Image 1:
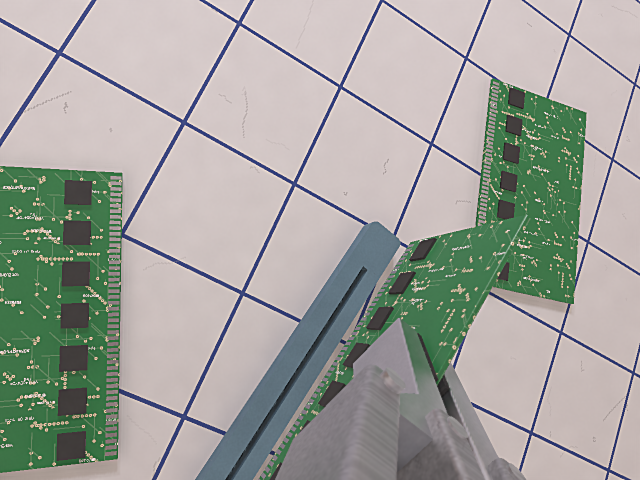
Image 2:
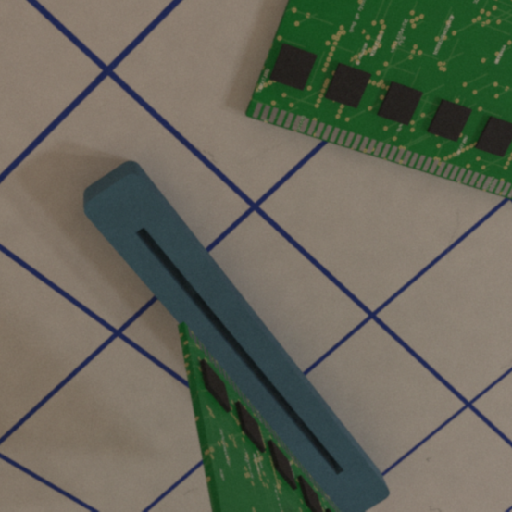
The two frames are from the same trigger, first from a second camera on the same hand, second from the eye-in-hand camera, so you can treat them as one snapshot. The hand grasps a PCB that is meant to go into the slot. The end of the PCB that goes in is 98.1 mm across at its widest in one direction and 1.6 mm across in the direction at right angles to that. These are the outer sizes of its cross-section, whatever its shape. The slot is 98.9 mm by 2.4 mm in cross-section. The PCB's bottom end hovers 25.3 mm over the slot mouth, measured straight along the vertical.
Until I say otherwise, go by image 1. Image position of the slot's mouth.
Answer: (296, 374)
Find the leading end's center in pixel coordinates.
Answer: (339, 357)
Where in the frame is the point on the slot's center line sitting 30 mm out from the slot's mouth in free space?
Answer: (325, 385)
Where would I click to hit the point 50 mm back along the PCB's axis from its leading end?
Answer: (421, 371)
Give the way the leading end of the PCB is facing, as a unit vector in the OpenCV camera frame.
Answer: [-0.37, 0.13, 0.92]
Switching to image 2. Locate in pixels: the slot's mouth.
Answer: (251, 365)
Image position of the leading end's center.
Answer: (291, 455)
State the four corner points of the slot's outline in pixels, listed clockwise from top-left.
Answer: (139, 238), (148, 232), (341, 467), (334, 471)
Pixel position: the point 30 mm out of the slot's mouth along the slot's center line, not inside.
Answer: (275, 441)
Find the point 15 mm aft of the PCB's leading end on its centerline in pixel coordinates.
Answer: (305, 502)
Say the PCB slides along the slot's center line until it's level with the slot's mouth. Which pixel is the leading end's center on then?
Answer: (269, 391)
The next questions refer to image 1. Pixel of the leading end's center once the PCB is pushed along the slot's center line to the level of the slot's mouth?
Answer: (313, 351)
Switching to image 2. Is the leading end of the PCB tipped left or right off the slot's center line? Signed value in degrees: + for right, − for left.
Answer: 0.7
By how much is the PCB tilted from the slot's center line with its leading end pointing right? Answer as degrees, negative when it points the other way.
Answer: 0.7
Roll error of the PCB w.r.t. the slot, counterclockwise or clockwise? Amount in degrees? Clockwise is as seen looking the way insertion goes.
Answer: clockwise, 1.3 deg
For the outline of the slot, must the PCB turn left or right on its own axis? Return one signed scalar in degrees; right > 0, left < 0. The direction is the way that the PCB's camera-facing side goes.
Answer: -1.3
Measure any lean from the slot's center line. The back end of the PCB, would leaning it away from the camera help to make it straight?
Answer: No
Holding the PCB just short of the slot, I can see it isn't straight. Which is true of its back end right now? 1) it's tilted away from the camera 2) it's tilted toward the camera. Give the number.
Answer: 1
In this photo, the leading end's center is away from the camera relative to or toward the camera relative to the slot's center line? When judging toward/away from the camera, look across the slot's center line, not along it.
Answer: away
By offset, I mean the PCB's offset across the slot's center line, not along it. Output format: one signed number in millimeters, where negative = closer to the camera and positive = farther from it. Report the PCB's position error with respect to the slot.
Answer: 10.4
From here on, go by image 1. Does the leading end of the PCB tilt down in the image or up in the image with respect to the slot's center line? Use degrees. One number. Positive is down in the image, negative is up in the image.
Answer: 0.9
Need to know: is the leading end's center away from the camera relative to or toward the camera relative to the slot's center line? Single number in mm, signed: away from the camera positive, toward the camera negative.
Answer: 4.1
